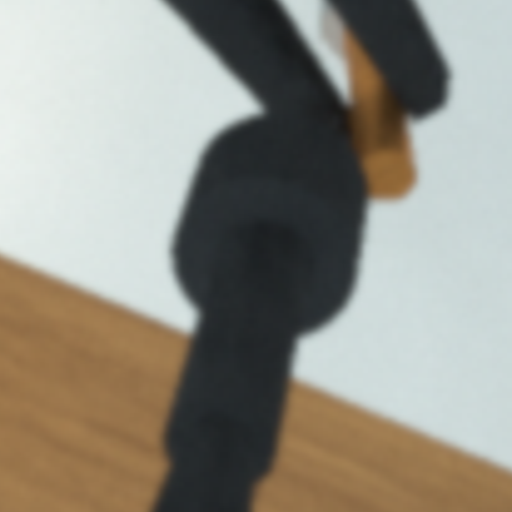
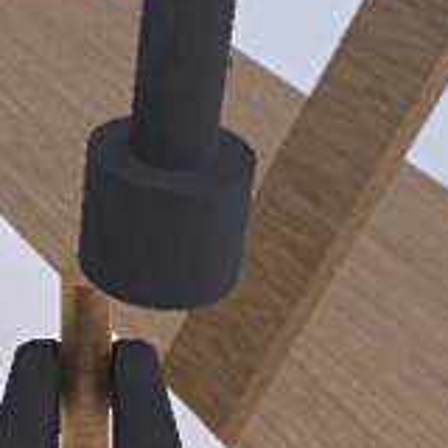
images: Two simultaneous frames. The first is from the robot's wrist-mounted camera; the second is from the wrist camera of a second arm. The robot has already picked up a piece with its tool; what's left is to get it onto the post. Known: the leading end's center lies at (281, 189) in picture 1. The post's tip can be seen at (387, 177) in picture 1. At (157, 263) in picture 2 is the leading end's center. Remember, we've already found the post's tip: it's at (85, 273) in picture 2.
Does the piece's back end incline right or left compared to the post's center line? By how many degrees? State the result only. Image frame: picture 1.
Left, 7°

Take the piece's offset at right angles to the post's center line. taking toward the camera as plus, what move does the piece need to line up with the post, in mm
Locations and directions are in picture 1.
-3 mm

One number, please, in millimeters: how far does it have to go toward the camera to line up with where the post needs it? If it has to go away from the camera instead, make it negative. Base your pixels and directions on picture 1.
-3 mm

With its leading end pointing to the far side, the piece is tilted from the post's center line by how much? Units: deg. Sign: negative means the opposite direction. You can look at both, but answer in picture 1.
+4

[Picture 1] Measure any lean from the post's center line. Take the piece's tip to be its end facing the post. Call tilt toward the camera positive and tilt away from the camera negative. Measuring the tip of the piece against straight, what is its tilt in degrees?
-4°

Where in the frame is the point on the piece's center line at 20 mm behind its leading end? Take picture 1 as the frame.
(256, 294)

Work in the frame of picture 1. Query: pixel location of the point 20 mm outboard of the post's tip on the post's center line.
(401, 289)

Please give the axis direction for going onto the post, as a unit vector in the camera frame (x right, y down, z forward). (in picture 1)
[0.06, -0.47, 0.88]

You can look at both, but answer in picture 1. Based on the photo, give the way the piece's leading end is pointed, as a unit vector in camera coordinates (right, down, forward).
[0.19, -0.42, 0.89]

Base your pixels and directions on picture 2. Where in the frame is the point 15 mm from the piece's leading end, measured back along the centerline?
(172, 143)

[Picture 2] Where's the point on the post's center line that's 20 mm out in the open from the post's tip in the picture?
(85, 116)

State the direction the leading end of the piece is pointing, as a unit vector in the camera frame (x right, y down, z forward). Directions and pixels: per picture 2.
[-0.07, 0.92, 0.38]

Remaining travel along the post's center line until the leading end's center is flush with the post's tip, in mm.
5 mm

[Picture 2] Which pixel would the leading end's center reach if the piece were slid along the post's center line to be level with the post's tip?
(157, 306)

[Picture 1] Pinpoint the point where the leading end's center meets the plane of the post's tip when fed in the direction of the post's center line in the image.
(280, 161)

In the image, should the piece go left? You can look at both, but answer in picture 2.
Yes
